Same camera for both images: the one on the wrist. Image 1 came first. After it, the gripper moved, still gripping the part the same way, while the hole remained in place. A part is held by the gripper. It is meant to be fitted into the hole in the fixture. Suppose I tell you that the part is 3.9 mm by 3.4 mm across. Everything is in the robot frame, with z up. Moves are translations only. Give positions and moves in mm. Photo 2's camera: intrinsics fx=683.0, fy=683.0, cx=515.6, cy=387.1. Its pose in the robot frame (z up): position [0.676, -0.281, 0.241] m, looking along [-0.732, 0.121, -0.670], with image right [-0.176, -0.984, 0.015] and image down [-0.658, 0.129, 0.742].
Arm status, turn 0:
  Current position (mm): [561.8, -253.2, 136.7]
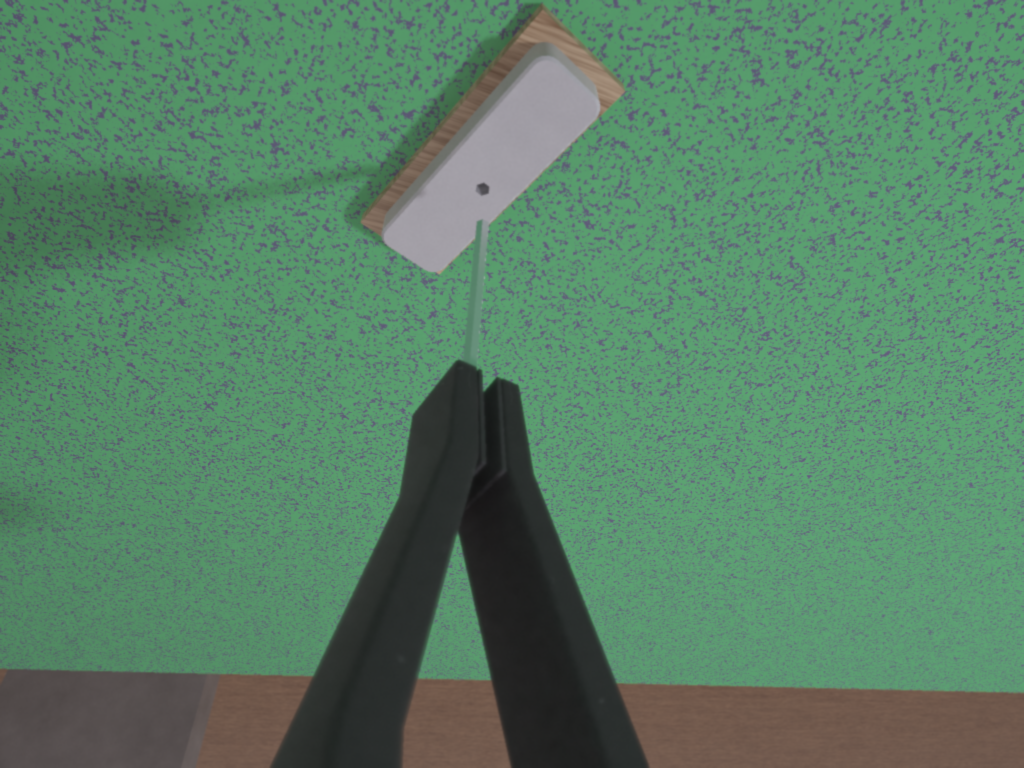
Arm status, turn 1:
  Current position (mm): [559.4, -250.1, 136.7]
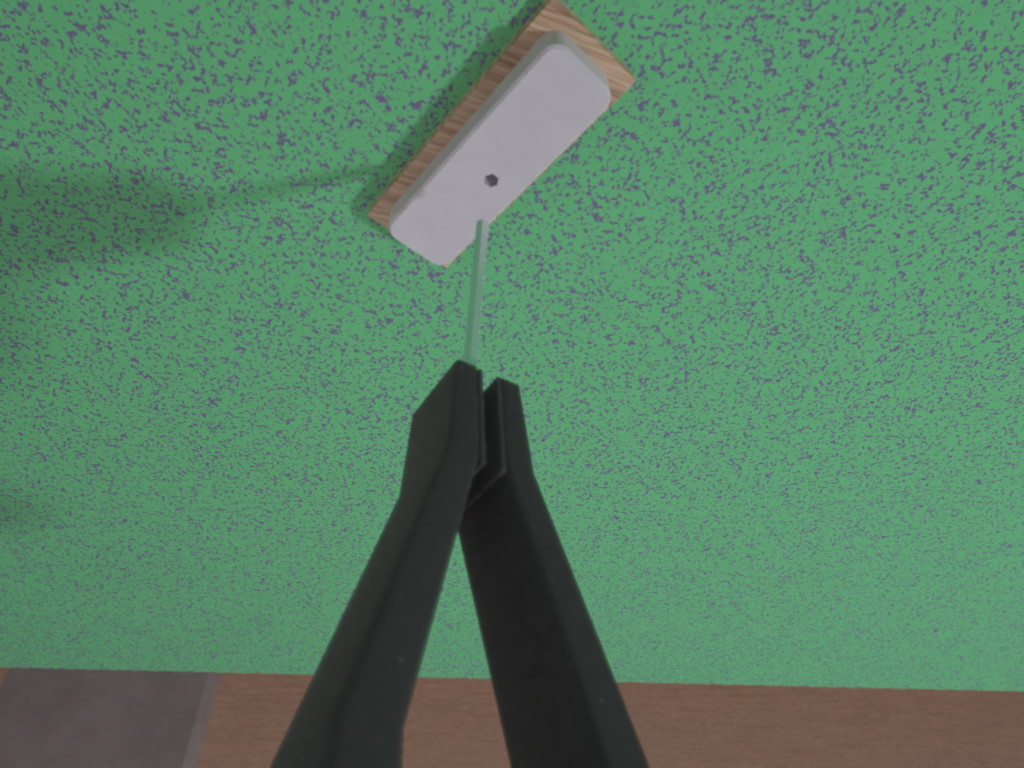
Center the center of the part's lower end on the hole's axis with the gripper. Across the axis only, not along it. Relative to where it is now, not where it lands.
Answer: [1.7, -2.7, 0.0]

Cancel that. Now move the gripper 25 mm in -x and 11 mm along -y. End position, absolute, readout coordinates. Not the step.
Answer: [534.4, -261.1, 136.7]
